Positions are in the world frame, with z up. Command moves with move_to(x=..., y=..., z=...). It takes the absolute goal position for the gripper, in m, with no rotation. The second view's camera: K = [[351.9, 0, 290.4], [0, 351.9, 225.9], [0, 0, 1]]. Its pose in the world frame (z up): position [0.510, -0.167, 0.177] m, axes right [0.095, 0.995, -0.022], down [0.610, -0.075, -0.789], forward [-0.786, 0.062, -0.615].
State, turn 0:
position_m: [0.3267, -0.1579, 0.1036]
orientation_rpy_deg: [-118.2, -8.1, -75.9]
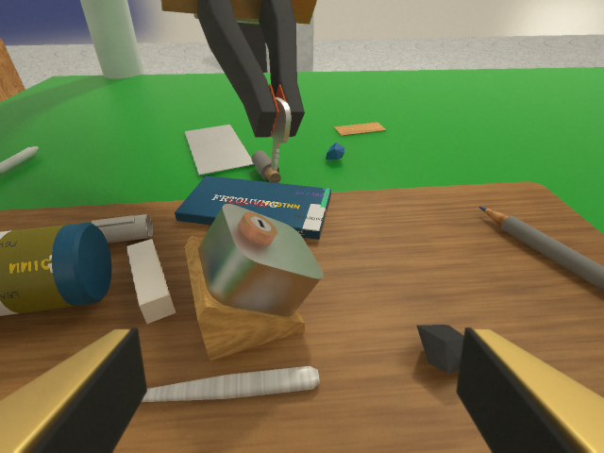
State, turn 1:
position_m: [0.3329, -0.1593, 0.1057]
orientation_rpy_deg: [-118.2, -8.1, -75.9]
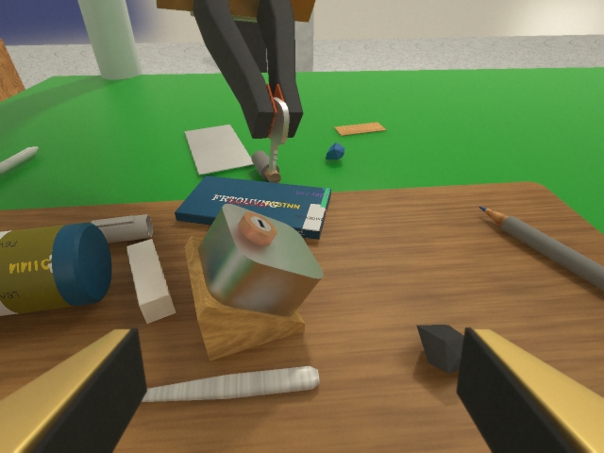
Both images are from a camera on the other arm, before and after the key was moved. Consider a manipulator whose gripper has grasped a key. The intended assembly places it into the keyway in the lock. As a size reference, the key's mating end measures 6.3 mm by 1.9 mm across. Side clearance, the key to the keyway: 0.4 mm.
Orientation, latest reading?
[-118.2, -8.1, -75.9]
